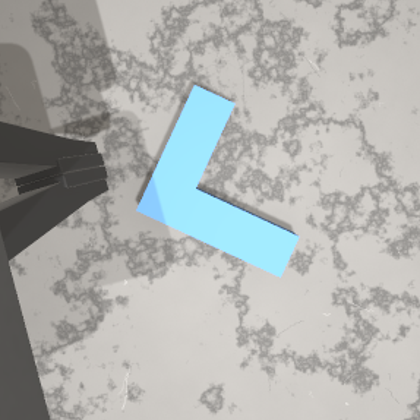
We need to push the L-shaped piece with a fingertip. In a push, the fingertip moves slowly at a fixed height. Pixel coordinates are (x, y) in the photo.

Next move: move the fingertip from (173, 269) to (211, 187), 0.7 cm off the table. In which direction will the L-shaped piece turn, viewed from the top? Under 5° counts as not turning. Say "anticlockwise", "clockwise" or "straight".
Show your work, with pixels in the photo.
In the photo, it goes mostly up.
The center of mass is at (209, 190).
The push's line passes through the center of mass.
Pushing up, through the center of mass, slides it with almost no turn.
Answer: straight
